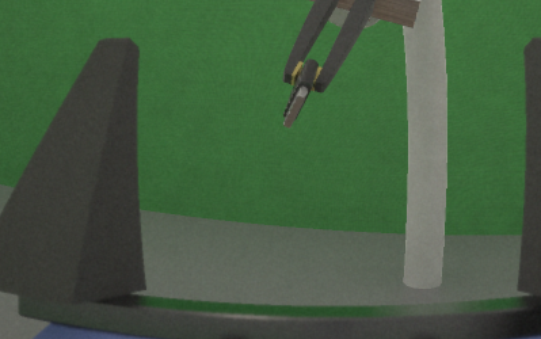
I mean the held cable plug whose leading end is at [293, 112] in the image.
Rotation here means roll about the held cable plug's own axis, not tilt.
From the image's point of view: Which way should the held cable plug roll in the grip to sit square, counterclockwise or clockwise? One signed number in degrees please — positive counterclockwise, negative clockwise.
14

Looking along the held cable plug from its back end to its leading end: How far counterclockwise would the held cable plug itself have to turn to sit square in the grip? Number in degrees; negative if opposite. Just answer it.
-14

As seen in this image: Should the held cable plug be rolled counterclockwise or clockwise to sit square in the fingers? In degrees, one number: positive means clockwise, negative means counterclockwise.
-14

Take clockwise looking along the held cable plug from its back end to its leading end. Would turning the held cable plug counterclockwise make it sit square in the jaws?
no
